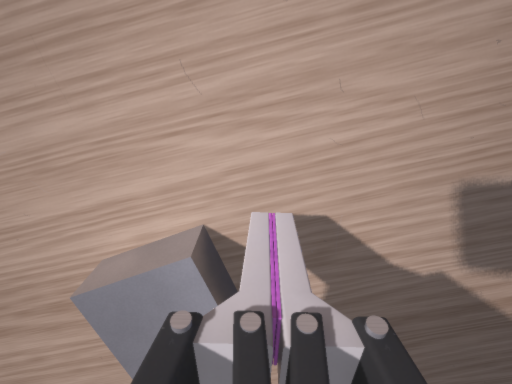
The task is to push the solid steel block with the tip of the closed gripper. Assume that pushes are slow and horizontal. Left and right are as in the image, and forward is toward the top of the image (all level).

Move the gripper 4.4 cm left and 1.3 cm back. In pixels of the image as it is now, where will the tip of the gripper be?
[157, 262]

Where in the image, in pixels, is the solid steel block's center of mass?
[168, 302]

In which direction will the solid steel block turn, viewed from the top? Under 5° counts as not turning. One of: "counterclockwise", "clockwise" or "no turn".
counterclockwise
